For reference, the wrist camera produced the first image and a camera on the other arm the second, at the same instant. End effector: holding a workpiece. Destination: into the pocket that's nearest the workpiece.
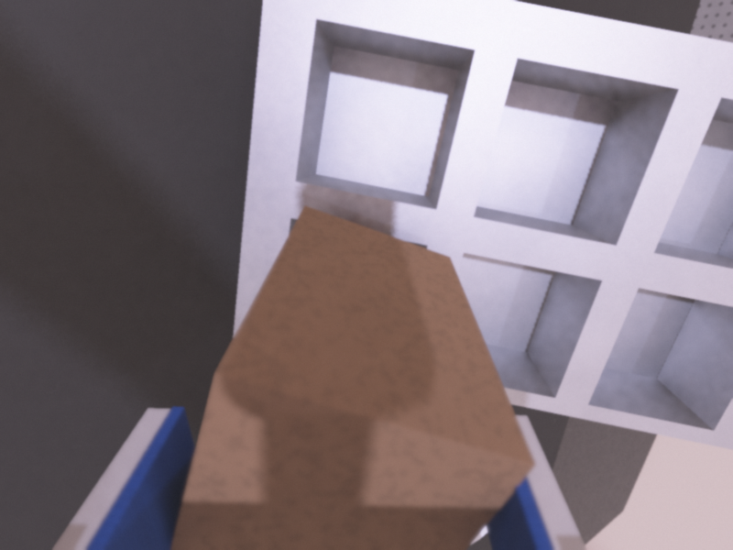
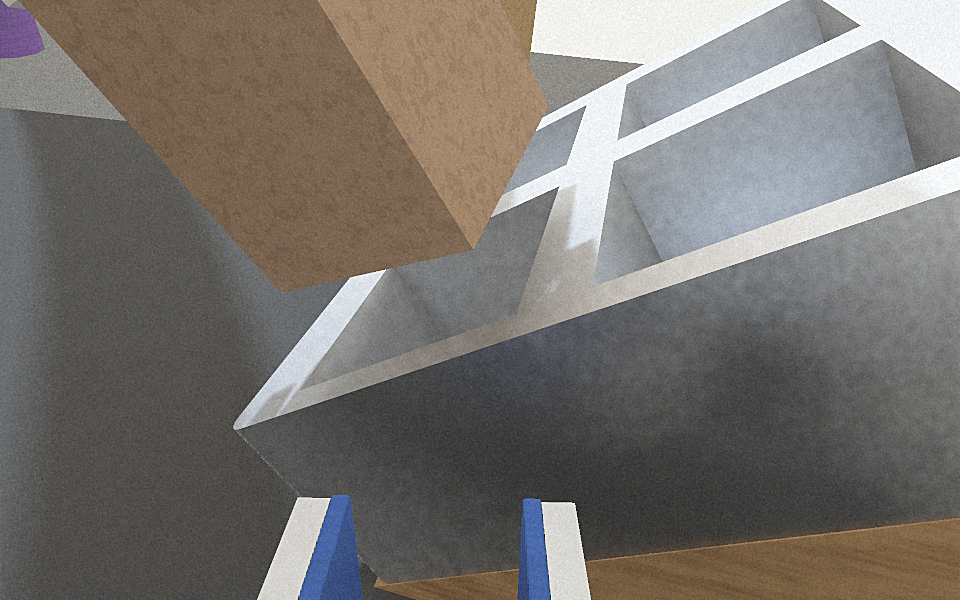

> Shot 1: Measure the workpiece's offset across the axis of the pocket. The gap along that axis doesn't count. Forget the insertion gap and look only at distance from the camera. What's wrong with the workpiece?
Too close to the camera.

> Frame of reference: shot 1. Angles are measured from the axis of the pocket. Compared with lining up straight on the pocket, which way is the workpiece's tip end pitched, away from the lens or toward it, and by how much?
Toward the lens, 7°

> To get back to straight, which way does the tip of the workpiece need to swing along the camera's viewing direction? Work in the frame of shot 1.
Away from the camera

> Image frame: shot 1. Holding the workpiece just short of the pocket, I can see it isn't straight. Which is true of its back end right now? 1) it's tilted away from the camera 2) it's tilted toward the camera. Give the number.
1

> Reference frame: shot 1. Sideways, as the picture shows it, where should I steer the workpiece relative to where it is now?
Further left

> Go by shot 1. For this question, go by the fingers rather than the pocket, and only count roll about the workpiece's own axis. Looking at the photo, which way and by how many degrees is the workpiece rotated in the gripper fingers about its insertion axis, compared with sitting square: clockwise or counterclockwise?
clockwise, 20°

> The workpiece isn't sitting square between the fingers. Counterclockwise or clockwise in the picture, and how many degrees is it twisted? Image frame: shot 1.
Clockwise, 20°

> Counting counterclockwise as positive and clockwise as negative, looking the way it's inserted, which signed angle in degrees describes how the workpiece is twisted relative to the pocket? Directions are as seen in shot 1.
-10°

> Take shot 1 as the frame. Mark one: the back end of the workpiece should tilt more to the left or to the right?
left

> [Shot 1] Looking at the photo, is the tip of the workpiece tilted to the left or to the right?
To the left.

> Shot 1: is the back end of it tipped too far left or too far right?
right
